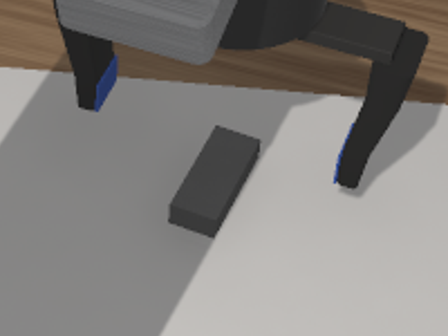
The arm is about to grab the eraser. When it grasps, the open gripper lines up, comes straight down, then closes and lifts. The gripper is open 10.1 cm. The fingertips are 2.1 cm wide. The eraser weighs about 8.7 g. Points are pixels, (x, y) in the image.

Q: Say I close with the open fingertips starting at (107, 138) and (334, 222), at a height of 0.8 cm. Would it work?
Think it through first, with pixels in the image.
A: Way in: clear.
The fingers overlap it by 0.3 cm from their tips.
Width at the pads: 1.9 cm
Once gripped, the pads press on it head-on.
Weight: about 8.7 g
Center of mass: (215, 180), 0.1 cm horizontally from the middle of where it's gripped
The pads can hold that.
Answer: Yes
